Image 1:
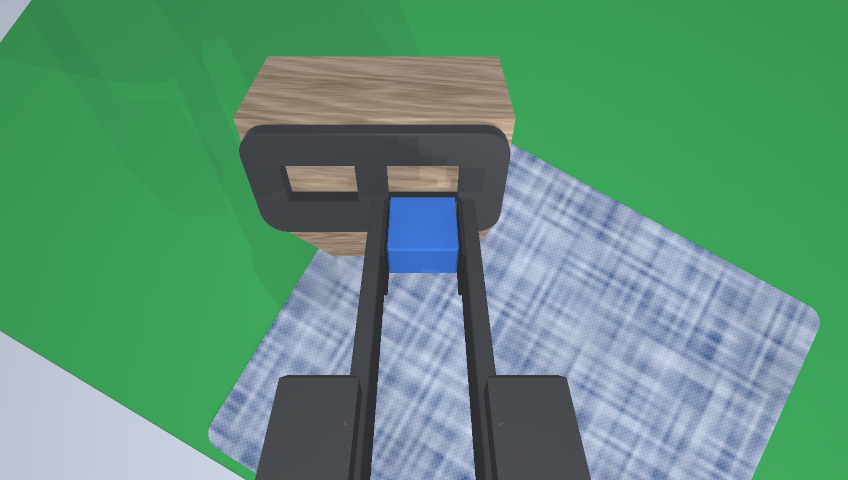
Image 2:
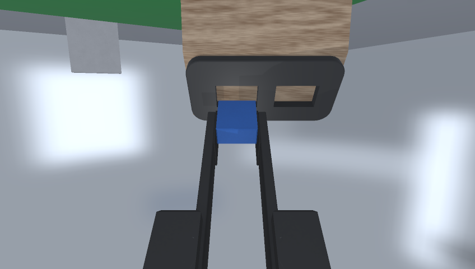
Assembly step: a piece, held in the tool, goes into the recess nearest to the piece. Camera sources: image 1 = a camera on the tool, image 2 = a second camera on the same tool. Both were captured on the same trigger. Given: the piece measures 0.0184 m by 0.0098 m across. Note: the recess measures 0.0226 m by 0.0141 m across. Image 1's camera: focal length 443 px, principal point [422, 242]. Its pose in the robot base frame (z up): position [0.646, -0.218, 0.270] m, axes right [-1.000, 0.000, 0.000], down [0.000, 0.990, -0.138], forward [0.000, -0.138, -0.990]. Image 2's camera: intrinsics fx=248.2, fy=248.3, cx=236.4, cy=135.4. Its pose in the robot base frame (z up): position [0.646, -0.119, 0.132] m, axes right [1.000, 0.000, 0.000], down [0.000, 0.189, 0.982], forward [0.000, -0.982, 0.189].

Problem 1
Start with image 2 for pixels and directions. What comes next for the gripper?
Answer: It's lined up and straight, so push it straight in.
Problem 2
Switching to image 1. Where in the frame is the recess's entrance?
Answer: [423, 184]
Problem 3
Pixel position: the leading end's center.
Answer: [422, 209]
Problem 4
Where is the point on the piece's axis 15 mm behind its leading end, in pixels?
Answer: [423, 246]
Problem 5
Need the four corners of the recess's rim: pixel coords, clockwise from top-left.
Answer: [385, 166], [460, 166], [458, 201], [388, 201]
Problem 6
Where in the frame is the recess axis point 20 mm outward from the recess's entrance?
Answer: [423, 229]
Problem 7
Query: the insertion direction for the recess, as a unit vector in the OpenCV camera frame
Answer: [0.00, -0.72, 0.69]
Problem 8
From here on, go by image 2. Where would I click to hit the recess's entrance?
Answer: [236, 96]
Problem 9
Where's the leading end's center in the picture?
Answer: [237, 107]
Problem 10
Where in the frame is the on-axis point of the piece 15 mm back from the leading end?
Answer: [236, 128]
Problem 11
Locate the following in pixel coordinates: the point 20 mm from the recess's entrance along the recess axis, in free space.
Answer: [236, 122]
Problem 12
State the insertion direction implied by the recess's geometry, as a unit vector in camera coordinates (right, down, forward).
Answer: [0.00, -0.72, 0.69]
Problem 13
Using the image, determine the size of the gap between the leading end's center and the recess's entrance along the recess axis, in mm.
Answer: 10
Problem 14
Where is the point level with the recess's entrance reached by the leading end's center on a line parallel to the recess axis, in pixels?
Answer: [237, 95]
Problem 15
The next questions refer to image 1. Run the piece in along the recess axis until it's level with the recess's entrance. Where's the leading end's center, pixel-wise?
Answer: [422, 187]
